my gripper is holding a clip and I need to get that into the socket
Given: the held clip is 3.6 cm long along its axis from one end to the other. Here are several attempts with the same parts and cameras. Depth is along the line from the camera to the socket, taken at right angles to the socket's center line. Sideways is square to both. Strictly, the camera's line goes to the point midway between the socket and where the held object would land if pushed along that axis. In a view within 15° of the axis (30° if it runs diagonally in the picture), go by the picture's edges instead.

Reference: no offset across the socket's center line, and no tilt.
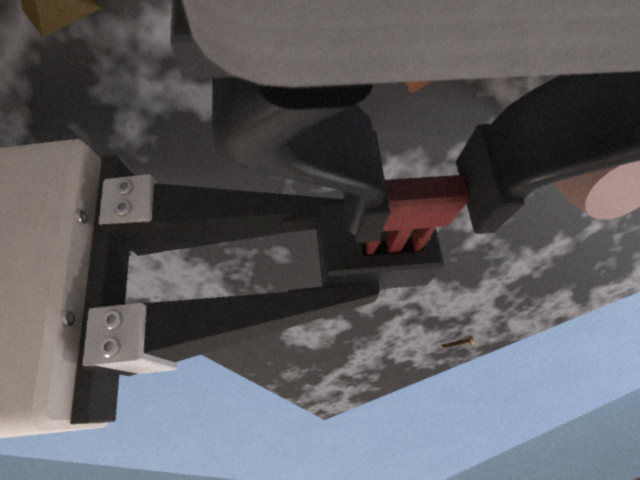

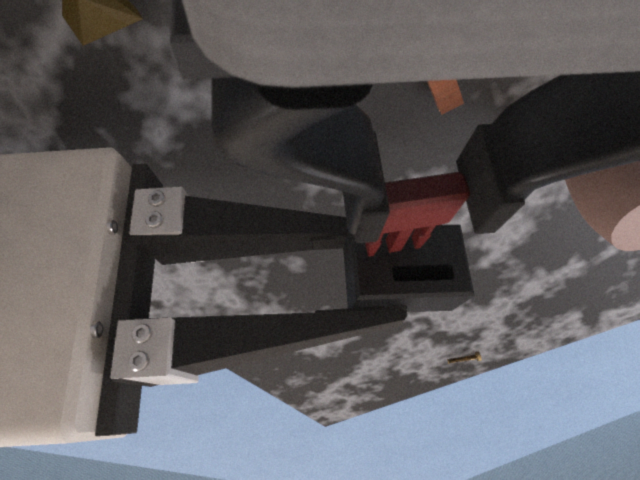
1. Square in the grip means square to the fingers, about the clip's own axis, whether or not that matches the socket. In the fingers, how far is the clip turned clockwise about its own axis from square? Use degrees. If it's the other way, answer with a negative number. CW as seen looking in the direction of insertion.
-5

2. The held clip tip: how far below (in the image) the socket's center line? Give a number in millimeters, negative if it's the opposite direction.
-7.7
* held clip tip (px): (392, 245)
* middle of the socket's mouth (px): (423, 272)

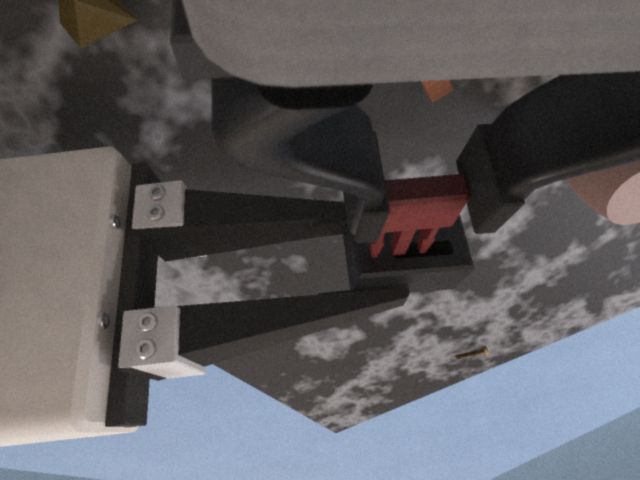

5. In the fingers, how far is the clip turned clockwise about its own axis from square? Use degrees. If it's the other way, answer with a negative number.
0

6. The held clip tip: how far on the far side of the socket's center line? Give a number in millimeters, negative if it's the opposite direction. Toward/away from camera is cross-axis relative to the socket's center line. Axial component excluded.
-5.3
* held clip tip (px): (397, 248)
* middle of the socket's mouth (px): (422, 249)

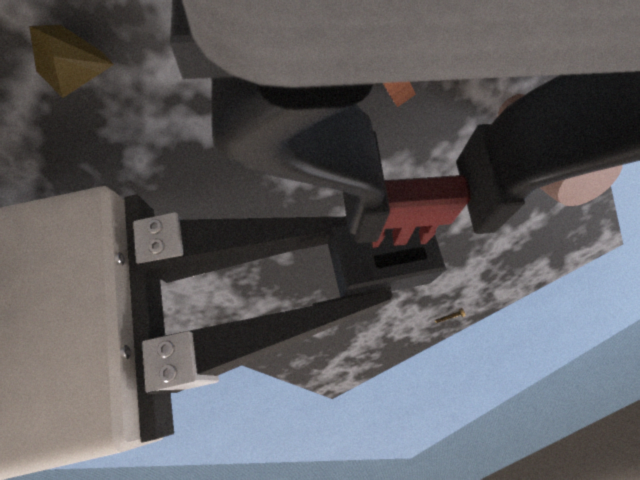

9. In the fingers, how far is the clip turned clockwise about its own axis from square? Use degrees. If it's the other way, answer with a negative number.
2

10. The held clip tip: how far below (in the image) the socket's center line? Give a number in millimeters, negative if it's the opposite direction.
0.7
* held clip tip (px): (398, 238)
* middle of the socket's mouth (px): (400, 257)

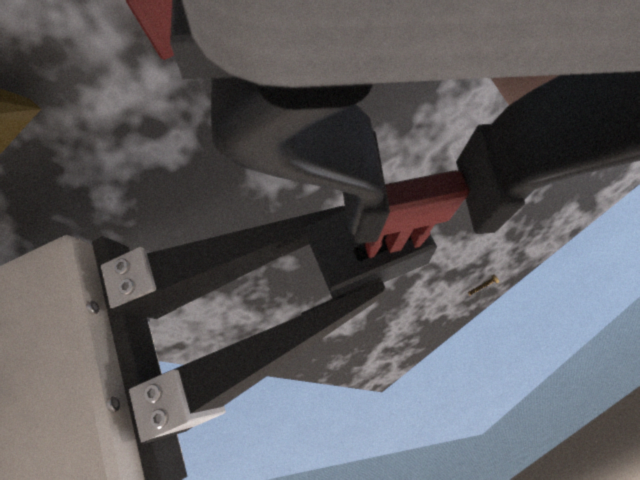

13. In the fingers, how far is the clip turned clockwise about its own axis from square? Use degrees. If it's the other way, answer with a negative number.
-8

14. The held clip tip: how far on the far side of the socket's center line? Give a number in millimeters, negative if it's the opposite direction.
-1.4
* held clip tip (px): (392, 245)
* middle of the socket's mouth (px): (382, 243)

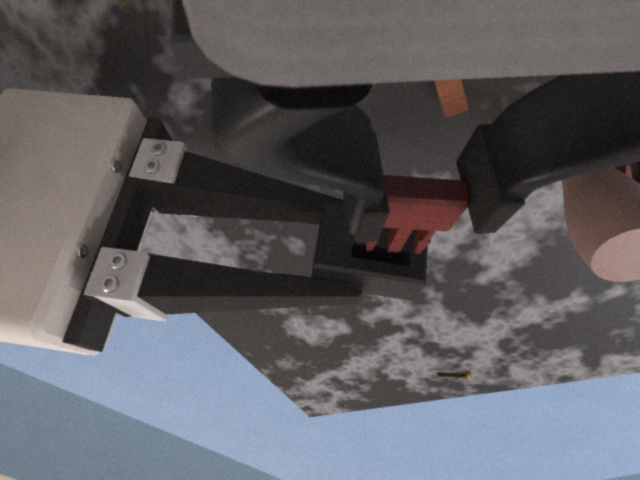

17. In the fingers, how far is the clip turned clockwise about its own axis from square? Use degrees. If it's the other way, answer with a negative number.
9
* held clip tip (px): (393, 245)
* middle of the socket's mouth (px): (381, 254)

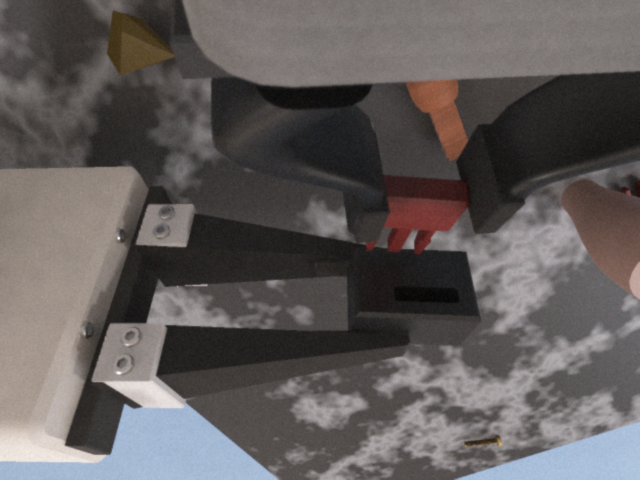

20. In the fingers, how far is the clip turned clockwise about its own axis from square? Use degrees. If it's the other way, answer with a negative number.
9

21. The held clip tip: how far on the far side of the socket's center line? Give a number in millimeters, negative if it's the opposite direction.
8.8
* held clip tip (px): (393, 245)
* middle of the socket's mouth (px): (426, 294)

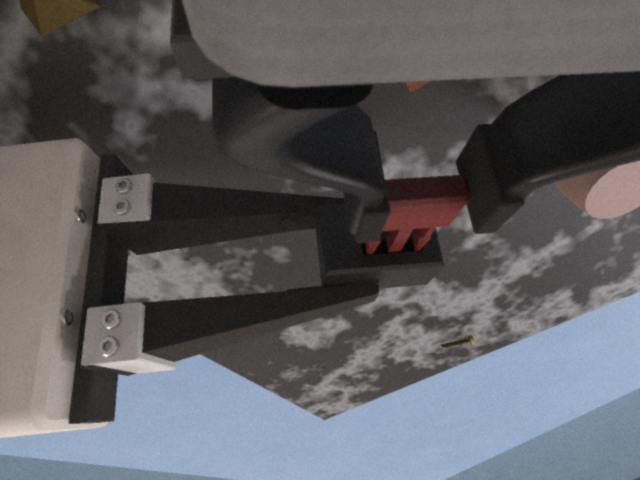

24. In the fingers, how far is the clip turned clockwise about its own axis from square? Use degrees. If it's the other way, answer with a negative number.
0
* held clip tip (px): (392, 245)
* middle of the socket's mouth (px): (392, 245)
